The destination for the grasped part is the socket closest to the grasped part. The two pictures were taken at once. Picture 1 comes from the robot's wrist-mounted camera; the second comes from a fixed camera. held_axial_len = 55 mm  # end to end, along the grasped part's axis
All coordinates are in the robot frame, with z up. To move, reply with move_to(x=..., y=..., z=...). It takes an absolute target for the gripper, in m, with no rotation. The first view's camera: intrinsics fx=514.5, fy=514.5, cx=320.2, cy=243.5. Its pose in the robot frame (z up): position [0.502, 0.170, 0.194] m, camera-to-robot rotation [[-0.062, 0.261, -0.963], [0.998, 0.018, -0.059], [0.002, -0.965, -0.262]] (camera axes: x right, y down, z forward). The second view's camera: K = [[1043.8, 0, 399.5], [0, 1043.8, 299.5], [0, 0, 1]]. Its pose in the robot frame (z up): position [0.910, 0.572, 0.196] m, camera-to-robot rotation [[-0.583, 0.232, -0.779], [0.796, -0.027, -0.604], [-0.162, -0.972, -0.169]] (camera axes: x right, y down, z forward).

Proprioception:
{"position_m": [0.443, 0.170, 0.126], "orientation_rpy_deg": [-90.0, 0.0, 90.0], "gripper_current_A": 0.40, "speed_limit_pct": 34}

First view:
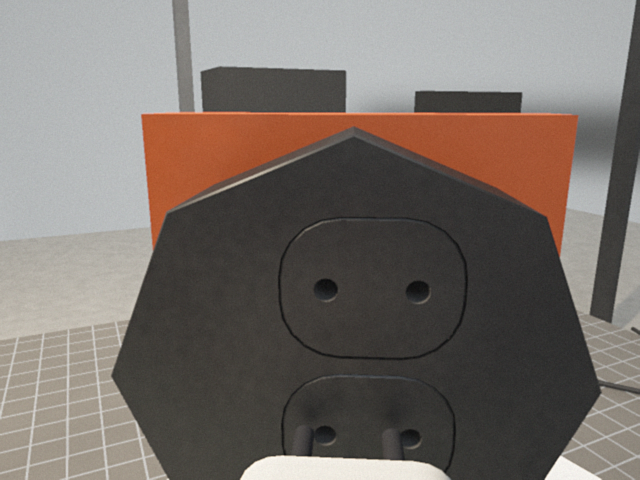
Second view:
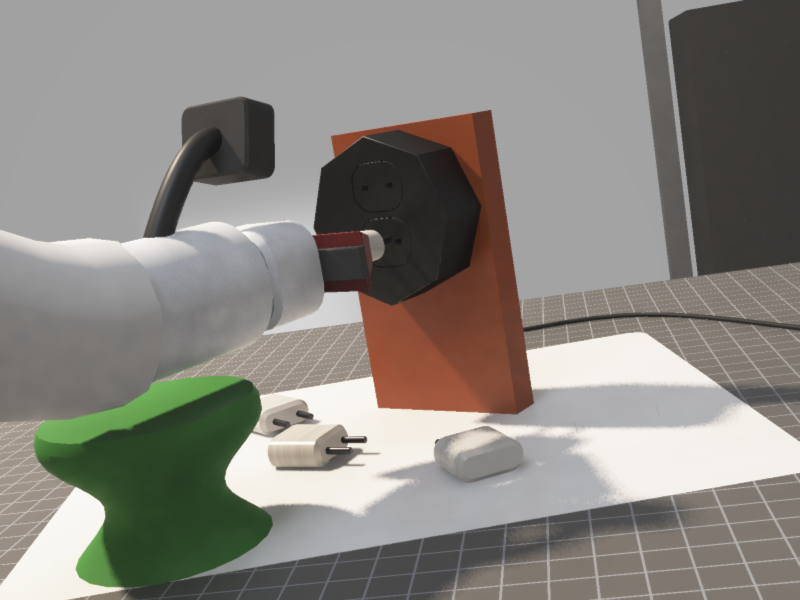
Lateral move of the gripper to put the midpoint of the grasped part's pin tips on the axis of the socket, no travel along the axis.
move_to(x=0.443, y=0.174, z=0.124)
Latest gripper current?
0.40 A
